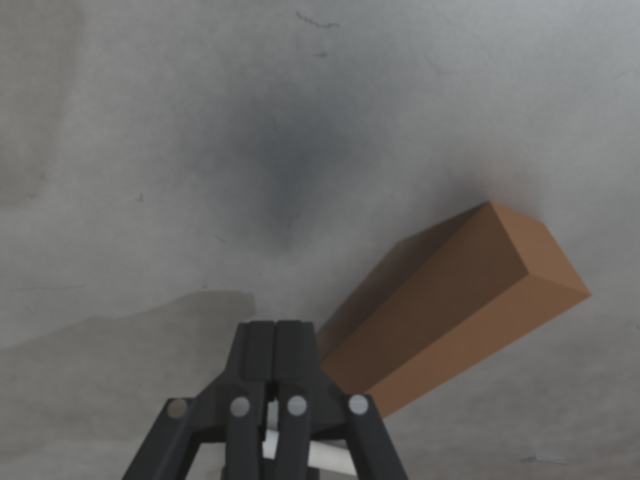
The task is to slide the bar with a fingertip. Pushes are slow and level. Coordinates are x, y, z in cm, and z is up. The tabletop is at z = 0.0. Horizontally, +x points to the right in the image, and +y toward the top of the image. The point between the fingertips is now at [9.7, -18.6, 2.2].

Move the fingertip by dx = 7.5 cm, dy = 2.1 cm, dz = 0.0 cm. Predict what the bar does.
It slides, and turns clockwise by about 20° (seen from above).
